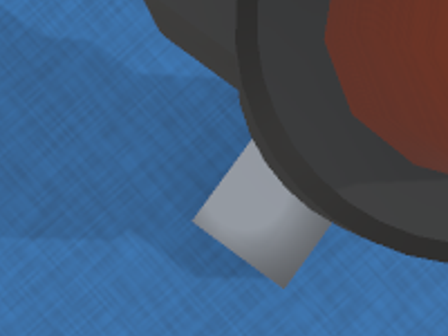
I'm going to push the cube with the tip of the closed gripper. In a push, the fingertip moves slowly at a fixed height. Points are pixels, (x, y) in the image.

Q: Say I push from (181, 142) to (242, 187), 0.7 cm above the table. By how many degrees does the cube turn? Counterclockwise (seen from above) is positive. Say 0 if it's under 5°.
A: 0

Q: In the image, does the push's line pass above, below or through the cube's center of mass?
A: Through it

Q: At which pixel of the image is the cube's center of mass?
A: (269, 207)

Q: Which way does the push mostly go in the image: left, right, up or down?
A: right
